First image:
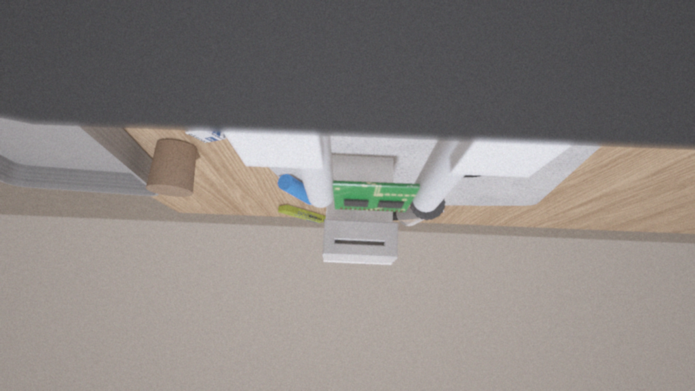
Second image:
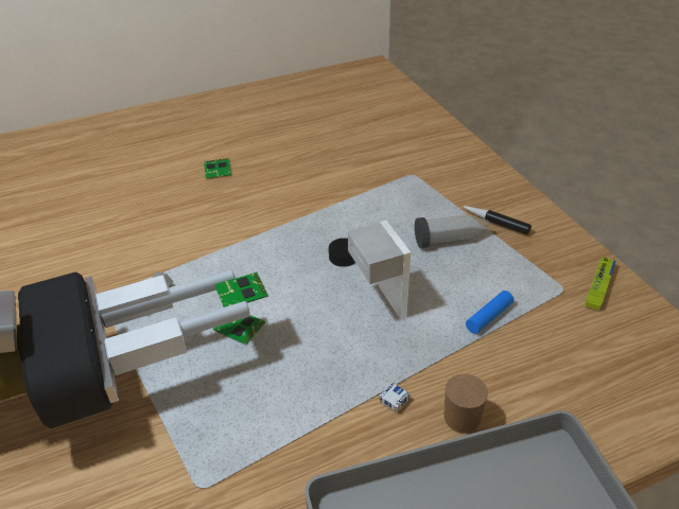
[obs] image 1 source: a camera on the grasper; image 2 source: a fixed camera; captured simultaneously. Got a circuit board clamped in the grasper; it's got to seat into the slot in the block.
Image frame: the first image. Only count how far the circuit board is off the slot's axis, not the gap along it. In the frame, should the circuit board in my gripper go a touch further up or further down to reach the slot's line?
down
